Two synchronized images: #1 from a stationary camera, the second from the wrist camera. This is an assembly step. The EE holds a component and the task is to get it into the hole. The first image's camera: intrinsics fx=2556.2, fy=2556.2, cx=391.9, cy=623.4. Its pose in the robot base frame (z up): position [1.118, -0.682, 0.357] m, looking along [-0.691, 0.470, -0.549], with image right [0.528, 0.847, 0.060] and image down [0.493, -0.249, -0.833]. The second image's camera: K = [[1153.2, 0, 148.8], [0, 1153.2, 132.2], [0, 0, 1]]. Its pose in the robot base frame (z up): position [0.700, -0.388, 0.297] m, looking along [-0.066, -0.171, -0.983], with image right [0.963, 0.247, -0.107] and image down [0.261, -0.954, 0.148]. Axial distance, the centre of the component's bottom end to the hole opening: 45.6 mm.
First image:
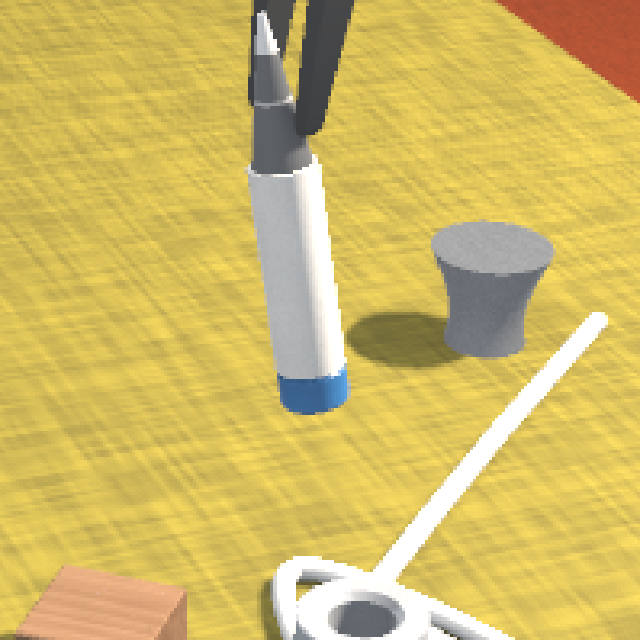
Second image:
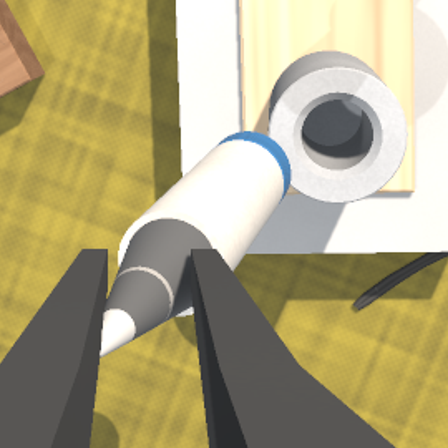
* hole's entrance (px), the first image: (362,613)
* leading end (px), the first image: (315,401)
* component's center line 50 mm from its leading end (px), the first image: (284,180)
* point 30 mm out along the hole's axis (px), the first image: (369,496)
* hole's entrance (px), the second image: (337,136)
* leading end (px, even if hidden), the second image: (250,171)
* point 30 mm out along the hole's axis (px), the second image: (345,160)
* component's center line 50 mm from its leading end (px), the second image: (177,256)
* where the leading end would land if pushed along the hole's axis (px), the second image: (254,133)
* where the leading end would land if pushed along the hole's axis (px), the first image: (306,580)
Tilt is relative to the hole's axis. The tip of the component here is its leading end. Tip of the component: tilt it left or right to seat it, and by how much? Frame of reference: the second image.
Left by 10.3°
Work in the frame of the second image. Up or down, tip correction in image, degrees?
Down 3.6°
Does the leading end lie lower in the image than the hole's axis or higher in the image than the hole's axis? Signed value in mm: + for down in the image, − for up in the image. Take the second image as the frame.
-0.4
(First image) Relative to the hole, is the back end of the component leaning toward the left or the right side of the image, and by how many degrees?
Toward the left side, 10.0 degrees
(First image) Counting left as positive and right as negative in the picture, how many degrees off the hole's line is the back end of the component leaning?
10.0°
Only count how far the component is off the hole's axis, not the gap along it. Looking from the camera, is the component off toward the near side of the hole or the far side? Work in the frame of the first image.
Far side
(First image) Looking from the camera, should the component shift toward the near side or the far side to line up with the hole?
Near side
